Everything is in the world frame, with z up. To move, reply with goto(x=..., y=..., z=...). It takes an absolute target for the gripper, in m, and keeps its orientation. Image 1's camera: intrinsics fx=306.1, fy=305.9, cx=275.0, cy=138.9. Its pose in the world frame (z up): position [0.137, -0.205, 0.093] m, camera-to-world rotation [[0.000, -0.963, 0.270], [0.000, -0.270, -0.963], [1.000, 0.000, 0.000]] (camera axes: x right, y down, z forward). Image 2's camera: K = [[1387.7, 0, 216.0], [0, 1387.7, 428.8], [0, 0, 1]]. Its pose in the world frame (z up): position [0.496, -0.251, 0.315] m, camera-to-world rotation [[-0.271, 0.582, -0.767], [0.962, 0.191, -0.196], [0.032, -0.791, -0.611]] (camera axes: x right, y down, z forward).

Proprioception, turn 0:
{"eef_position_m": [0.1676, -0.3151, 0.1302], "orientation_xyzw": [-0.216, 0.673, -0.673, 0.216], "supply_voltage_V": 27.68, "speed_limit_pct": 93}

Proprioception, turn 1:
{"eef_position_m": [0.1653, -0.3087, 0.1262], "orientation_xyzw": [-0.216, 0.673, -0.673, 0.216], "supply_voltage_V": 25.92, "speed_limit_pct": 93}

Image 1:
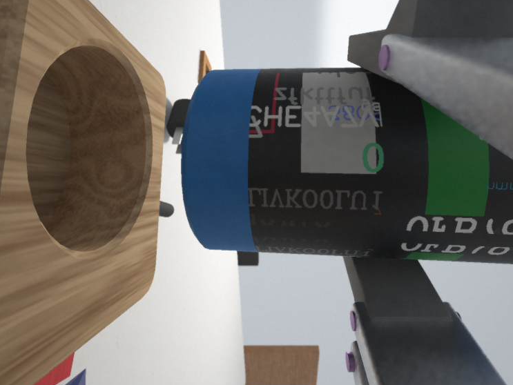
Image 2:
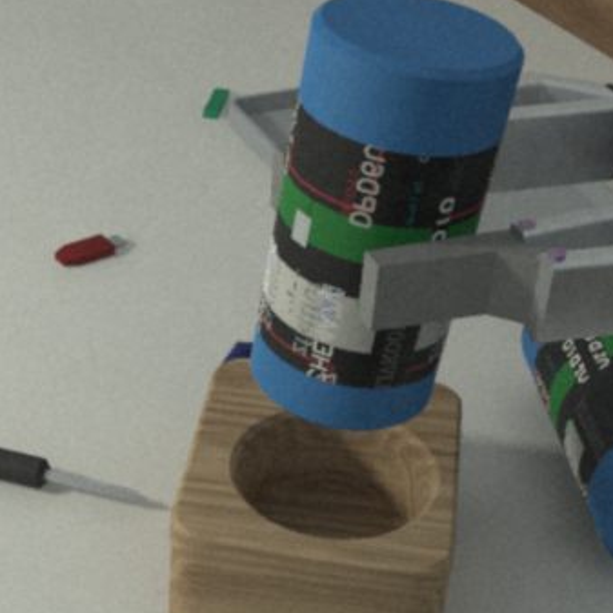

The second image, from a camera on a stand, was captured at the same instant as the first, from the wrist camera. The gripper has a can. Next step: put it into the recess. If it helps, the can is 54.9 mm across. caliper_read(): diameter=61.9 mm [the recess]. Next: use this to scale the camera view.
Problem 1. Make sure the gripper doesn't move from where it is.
goto(x=0.1653, y=-0.3087, z=0.1262)
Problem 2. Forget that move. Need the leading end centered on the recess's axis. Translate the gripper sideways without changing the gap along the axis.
goto(x=0.1682, y=-0.3070, z=0.1262)
